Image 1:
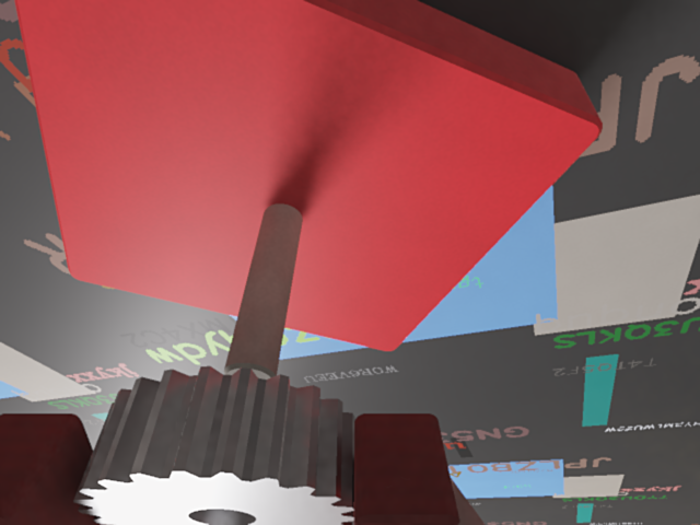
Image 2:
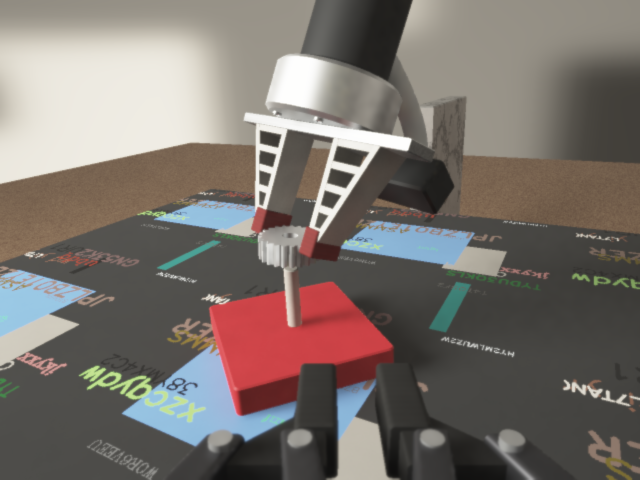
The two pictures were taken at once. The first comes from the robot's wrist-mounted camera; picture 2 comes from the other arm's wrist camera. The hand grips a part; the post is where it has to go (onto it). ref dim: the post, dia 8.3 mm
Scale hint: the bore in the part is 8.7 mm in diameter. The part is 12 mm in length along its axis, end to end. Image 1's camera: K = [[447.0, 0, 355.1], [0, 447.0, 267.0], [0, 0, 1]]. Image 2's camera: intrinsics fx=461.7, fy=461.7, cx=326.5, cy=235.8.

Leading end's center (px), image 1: [239, 427]
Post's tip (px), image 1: [249, 378]
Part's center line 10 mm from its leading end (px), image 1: [225, 500]
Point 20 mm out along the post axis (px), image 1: [219, 520]
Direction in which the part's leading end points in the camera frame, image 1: [0.00, -0.73, 0.68]
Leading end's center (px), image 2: [289, 255]
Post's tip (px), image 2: [290, 268]
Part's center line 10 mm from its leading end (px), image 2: [290, 239]
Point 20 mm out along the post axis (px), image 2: [288, 235]
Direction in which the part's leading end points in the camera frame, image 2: [-0.04, 0.94, 0.34]
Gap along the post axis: 7.7 mm
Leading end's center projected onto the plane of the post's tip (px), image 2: [290, 268]
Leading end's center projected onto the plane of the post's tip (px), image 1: [249, 378]
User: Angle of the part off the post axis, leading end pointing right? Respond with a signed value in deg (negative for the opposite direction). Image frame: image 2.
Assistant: -4.4
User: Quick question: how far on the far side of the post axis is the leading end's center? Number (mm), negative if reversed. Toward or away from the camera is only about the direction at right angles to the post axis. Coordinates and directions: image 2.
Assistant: 0.0
